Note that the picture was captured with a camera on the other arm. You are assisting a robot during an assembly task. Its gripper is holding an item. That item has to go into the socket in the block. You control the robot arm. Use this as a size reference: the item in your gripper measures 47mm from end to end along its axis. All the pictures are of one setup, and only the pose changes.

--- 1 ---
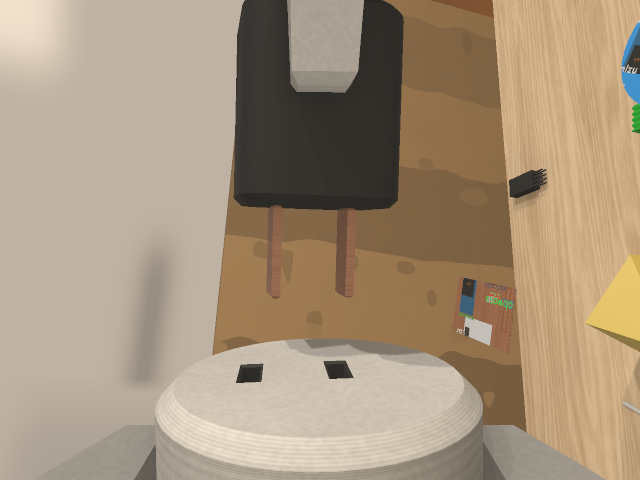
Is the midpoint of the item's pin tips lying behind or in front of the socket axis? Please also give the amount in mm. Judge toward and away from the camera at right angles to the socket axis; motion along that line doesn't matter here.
behind, 13.8 mm
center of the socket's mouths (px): (294, 370)
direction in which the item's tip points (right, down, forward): [-0.03, 1.00, 0.03]
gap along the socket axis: 8.8 mm

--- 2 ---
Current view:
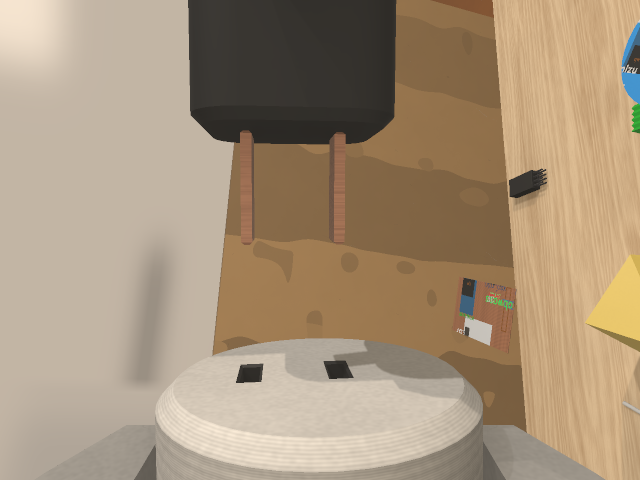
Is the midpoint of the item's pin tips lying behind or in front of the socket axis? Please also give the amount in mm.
0.0 mm
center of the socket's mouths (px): (294, 370)
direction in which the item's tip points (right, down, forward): [0.00, 1.00, 0.08]
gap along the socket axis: 18.7 mm

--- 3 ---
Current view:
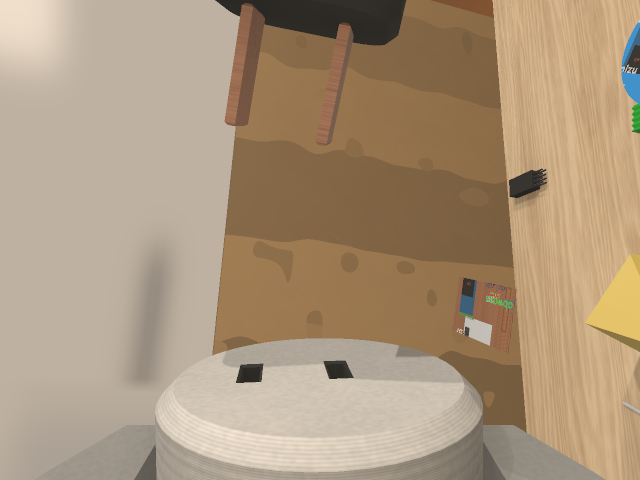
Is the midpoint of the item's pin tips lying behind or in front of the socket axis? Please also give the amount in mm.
in front, 0.8 mm
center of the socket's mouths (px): (294, 370)
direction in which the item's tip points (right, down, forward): [-0.20, 0.95, 0.25]
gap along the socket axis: 33.9 mm

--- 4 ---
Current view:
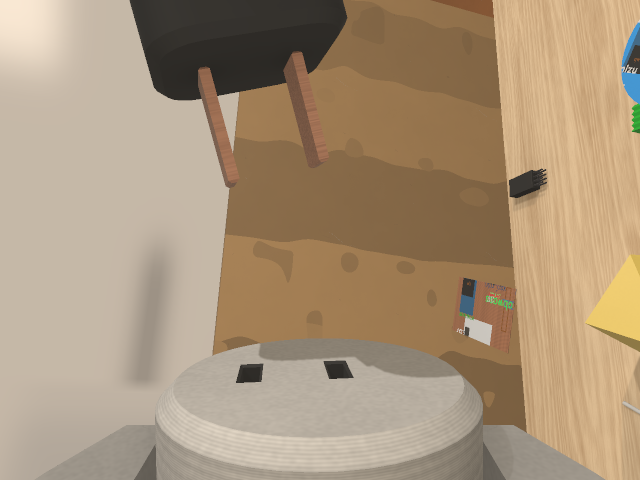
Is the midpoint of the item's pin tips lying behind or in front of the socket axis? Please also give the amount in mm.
in front, 0.8 mm
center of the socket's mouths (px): (294, 370)
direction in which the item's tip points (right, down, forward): [0.25, 0.97, 0.06]
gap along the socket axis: 28.4 mm

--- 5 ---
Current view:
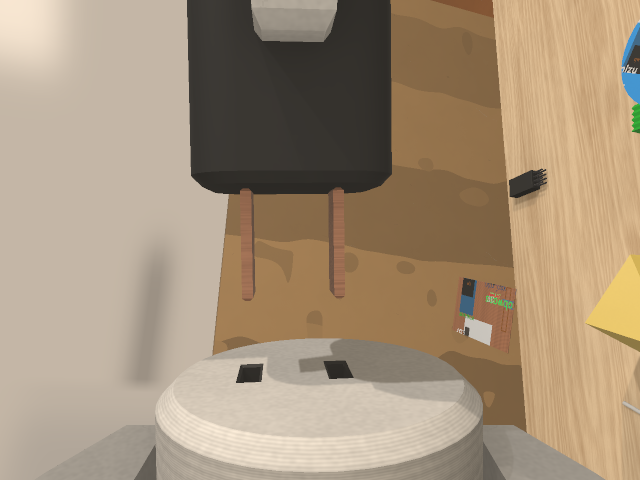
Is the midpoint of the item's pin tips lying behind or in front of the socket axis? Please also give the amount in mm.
0.0 mm
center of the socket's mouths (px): (294, 370)
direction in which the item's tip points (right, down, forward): [0.01, 1.00, 0.04]
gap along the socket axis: 10.9 mm

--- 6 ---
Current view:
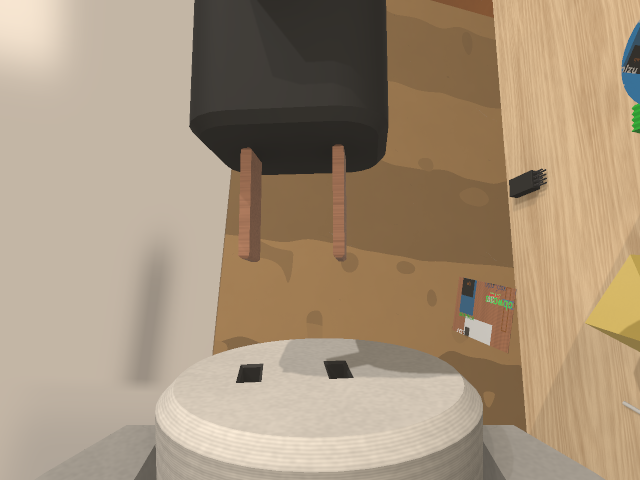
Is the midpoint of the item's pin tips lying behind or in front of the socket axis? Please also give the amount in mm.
in front, 2.6 mm
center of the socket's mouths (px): (294, 370)
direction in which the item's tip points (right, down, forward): [0.00, 0.99, -0.14]
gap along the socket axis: 16.4 mm
